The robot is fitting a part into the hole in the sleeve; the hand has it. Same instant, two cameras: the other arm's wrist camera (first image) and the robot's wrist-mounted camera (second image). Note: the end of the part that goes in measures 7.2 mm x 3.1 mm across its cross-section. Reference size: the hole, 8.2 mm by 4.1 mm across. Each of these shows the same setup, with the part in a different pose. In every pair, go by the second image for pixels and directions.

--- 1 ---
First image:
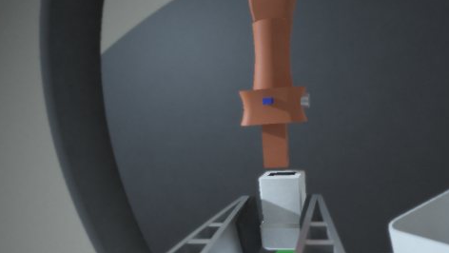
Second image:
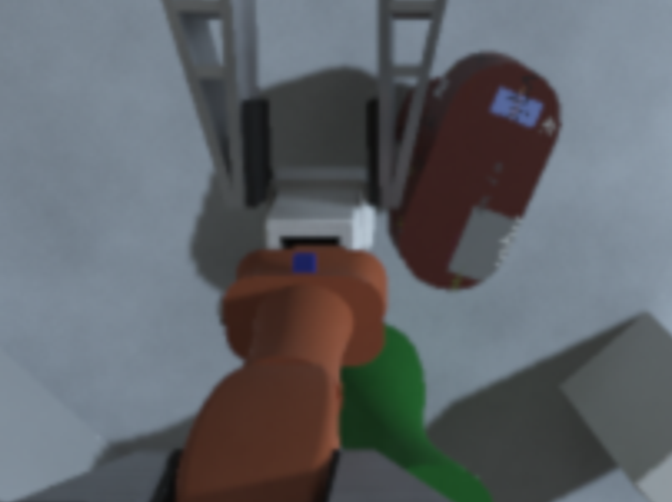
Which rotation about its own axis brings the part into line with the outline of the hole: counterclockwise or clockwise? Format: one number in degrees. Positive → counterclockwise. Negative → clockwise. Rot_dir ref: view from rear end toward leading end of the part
0
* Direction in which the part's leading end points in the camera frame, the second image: [0.00, -0.47, 0.88]

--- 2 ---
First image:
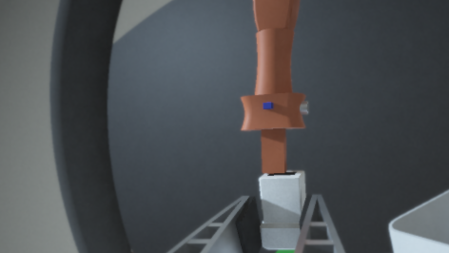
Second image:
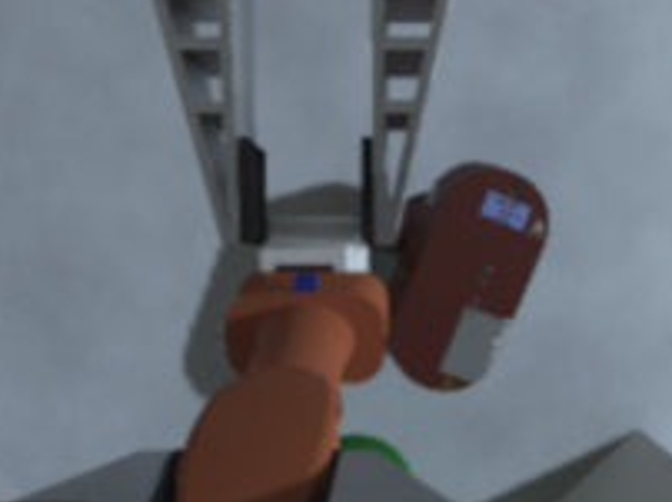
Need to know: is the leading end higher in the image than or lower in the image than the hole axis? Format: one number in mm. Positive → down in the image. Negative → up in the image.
0.2
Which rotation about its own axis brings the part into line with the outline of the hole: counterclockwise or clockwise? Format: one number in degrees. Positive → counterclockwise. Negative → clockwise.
0
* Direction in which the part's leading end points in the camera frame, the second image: [0.00, -0.41, 0.91]

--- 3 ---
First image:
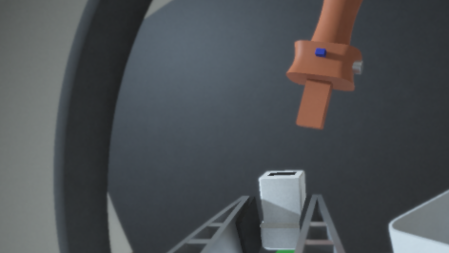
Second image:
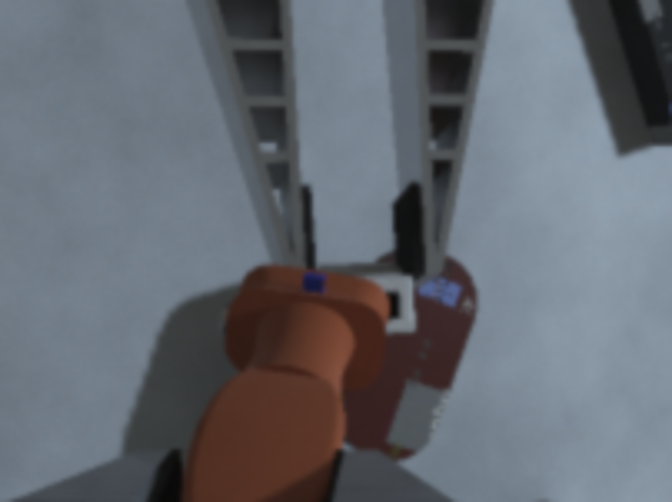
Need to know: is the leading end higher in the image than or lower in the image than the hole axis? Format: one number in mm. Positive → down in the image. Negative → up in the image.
-4.7
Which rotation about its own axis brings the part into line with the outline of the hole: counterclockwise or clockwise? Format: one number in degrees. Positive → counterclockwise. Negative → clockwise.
9
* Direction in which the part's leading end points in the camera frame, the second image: [0.00, -0.41, 0.91]
